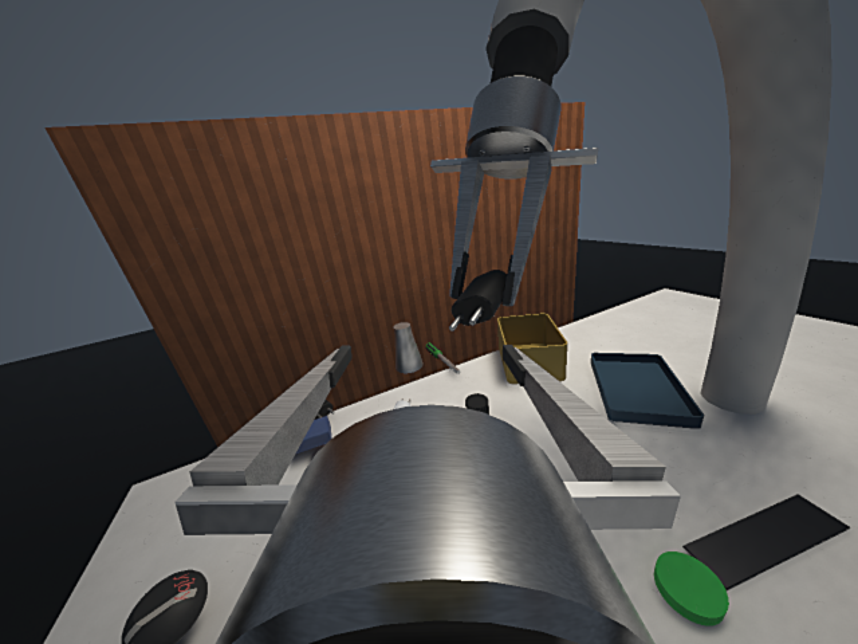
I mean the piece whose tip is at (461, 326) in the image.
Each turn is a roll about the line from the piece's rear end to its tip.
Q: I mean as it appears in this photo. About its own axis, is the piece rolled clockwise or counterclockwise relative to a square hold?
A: Counterclockwise

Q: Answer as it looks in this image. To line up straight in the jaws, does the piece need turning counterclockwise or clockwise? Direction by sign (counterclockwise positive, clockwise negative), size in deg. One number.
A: -30

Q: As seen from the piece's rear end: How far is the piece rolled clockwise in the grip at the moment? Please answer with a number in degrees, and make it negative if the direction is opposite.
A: +30

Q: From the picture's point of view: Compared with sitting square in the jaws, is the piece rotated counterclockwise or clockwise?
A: Counterclockwise
